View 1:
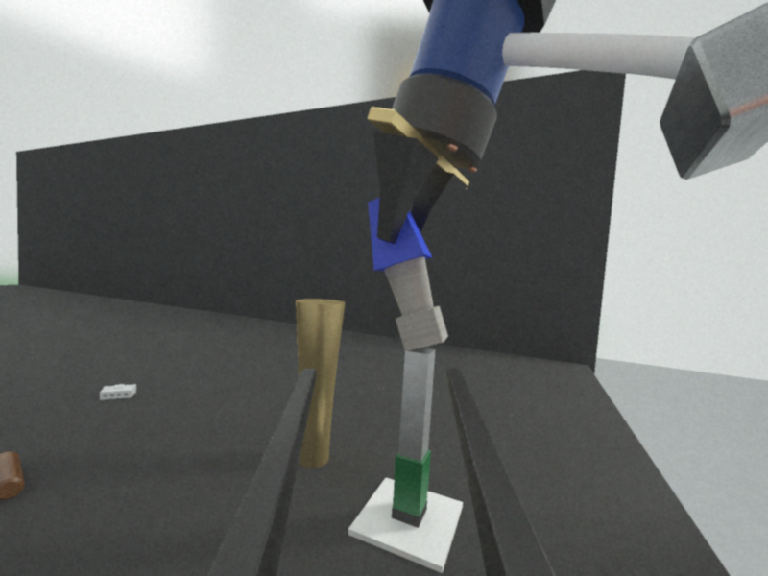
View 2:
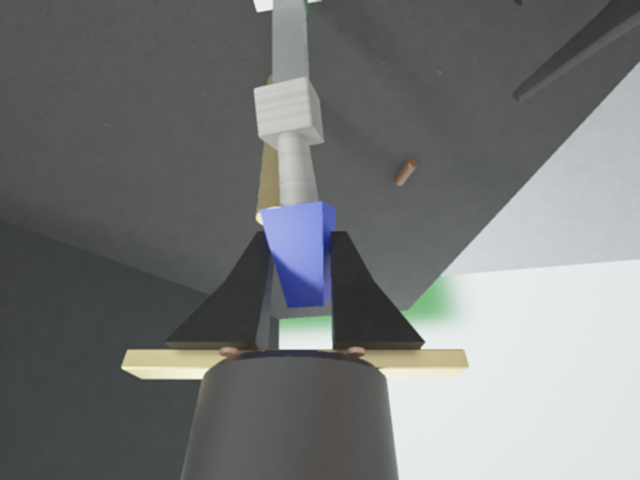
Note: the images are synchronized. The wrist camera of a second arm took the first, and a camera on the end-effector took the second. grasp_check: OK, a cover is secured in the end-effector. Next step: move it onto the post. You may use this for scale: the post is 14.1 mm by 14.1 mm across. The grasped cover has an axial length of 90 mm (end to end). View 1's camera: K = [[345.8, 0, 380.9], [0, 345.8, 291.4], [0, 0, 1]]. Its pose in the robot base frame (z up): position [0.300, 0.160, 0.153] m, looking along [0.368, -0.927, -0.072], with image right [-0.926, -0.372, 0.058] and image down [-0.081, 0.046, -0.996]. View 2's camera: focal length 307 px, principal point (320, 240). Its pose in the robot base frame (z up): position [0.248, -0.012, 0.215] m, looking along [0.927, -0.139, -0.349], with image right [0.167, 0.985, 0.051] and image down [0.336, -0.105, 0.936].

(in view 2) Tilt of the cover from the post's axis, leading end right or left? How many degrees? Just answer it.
5° left
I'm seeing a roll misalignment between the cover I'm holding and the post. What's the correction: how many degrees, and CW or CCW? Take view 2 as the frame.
6° CW
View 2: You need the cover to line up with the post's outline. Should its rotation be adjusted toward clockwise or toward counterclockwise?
It should be adjusted toward clockwise.
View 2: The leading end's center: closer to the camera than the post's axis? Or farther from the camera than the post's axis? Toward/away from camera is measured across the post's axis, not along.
closer
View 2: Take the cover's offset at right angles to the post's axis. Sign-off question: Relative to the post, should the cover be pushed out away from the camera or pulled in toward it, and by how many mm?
Out away from the camera, 3 mm
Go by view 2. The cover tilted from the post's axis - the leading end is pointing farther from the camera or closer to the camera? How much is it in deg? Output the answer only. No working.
20° closer
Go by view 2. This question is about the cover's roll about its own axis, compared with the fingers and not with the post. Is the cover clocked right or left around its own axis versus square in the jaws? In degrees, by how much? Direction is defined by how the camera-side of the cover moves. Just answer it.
12° left
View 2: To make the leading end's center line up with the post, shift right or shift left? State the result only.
right
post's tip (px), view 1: (420, 350)
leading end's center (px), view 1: (427, 343)
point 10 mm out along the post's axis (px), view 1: (421, 333)
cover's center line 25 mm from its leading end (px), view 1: (415, 302)
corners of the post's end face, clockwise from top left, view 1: (405, 350), (412, 346), (435, 349), (428, 354)
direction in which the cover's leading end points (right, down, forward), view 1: [0.27, 0.96, -0.06]
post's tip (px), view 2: (292, 93)
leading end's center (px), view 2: (288, 95)
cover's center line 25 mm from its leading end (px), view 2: (294, 152)
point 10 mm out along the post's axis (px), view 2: (292, 111)
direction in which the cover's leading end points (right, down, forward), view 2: [-0.11, -0.99, 0.00]
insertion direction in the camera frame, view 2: [-0.05, -0.94, 0.35]
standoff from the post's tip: 4 mm
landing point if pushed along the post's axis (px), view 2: (288, 87)
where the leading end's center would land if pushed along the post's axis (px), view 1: (426, 350)
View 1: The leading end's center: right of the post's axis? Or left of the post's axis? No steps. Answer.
right
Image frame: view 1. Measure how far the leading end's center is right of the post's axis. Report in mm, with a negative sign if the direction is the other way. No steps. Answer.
4
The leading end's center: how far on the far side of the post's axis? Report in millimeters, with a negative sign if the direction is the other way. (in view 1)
0
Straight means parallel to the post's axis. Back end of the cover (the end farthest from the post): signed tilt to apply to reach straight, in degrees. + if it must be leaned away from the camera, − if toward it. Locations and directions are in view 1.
-5°
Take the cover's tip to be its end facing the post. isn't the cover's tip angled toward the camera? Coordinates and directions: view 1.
yes
